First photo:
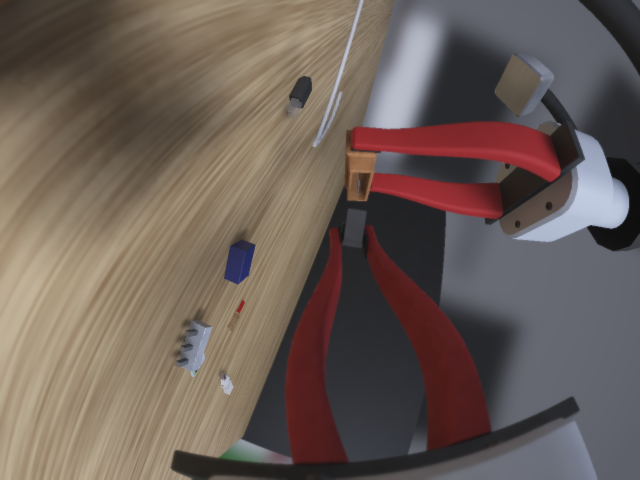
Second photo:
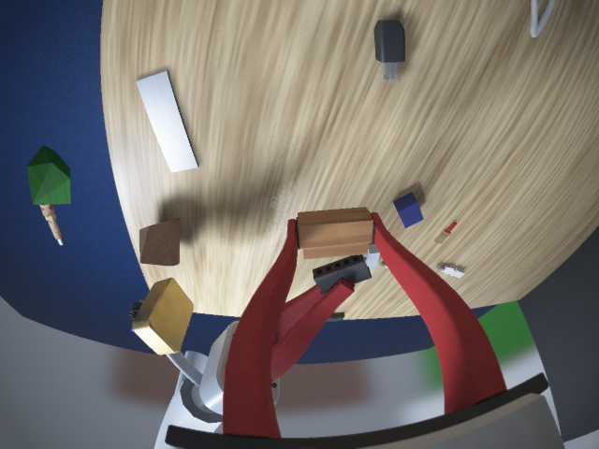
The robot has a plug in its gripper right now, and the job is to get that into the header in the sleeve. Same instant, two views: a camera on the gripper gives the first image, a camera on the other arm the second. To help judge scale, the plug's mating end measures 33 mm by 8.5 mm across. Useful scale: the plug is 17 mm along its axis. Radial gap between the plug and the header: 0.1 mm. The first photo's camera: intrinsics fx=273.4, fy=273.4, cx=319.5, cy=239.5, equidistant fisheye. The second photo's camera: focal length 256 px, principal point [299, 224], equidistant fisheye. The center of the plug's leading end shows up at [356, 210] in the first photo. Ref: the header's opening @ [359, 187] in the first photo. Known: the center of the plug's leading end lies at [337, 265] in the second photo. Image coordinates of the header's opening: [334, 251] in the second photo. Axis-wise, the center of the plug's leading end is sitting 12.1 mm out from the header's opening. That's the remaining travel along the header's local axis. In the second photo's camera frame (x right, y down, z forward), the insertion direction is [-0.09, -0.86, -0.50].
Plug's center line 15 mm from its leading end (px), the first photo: [351, 238]
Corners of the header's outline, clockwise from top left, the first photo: [352, 172], [370, 173], [364, 200], [349, 199]
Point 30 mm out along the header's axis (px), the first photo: [359, 242]
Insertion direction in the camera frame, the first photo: [0.05, -0.97, 0.25]
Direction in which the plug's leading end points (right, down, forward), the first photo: [0.14, -0.99, -0.10]
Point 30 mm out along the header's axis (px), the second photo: [335, 288]
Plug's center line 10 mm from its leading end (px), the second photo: [342, 274]
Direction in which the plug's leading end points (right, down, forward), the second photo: [-0.42, -0.72, -0.55]
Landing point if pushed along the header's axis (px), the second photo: [337, 249]
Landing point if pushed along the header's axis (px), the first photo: [356, 188]

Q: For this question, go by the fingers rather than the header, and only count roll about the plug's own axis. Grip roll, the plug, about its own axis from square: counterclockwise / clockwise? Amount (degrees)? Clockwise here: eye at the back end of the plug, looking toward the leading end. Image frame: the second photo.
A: Counterclockwise, 4 degrees

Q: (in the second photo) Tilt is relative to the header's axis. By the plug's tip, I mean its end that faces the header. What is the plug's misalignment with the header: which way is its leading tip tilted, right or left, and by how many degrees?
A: Left, 19 degrees

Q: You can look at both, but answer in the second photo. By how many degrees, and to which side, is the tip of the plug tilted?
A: 19° to the left

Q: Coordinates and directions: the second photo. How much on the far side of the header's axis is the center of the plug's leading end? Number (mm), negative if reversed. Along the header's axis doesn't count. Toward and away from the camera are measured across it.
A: 2

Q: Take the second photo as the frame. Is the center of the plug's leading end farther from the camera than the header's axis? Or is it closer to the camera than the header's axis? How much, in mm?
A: Farther, 2 mm

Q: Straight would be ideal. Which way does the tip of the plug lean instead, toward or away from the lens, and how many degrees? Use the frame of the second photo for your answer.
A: Toward the lens, 9°

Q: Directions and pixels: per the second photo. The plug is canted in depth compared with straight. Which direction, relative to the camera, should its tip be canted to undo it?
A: Away from the camera
